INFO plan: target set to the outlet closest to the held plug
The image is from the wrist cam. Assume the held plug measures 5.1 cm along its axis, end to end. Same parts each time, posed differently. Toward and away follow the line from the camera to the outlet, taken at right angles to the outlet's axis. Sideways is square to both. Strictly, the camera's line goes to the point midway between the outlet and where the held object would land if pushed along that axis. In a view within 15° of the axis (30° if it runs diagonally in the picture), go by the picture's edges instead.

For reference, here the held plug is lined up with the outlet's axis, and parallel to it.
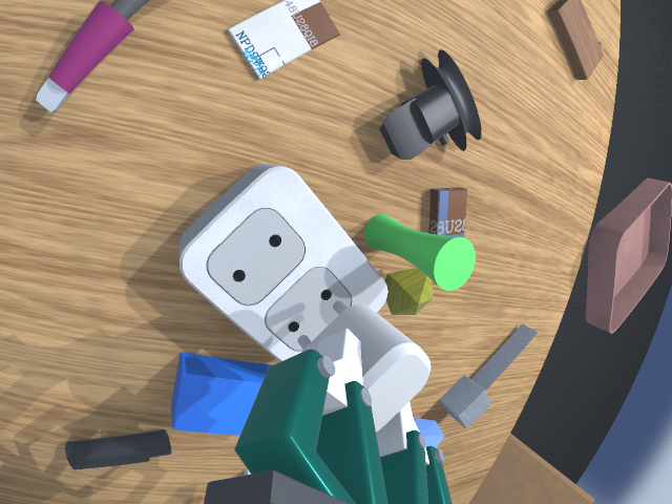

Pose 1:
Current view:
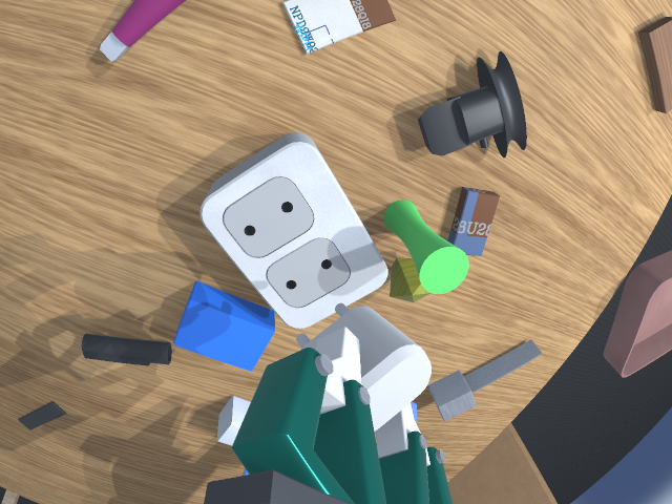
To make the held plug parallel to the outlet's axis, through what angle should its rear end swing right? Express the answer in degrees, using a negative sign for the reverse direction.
-16
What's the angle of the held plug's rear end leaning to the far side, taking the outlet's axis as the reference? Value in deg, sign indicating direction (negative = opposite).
-8
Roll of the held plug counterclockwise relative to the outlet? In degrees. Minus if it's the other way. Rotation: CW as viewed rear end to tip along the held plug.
-1
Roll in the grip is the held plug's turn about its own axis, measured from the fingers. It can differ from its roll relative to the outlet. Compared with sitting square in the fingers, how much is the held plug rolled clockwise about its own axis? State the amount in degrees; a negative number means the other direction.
+8
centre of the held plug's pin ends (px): x=320, y=322
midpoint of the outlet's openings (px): x=308, y=274
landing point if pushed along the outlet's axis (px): x=312, y=280
